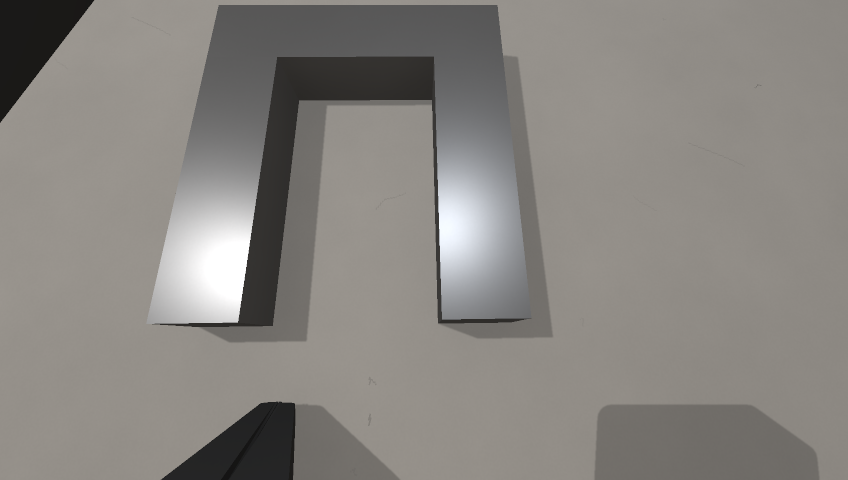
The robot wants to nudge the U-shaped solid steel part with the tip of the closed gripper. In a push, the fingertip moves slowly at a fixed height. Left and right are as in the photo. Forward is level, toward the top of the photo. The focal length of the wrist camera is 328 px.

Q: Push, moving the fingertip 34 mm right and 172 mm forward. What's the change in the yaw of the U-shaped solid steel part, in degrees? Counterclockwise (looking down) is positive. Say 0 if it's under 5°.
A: 0

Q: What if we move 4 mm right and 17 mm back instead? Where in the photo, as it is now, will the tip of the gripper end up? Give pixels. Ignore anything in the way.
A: [286, 466]
